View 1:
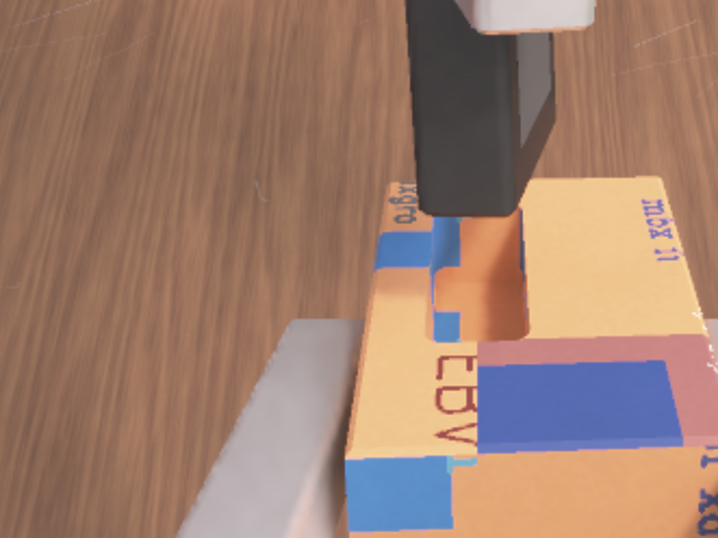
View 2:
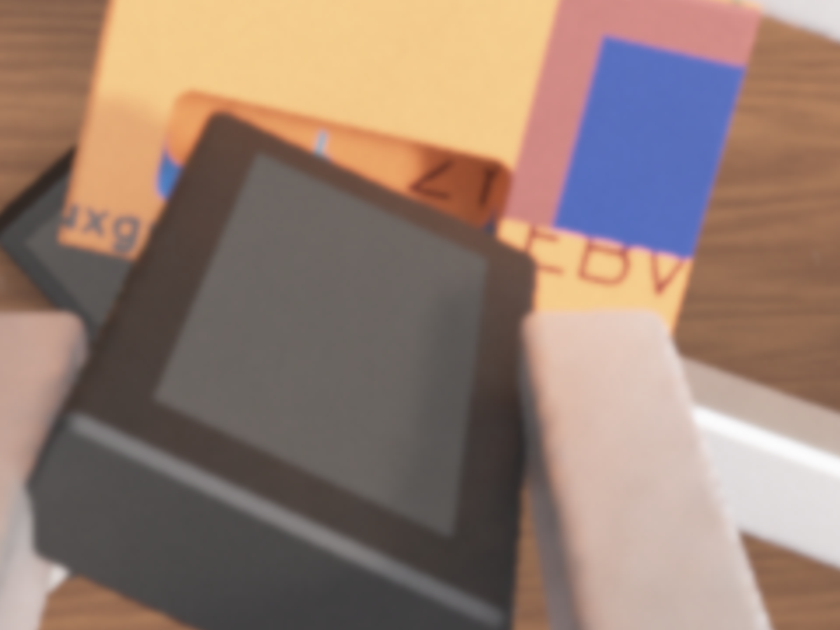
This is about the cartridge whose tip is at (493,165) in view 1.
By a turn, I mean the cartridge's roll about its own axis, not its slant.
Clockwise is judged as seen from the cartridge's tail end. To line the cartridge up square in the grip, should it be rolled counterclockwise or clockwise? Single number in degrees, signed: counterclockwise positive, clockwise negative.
24.4

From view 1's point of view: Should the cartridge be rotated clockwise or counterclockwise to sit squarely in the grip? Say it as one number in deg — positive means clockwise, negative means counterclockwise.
-24.4

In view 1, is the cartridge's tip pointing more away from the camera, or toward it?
away
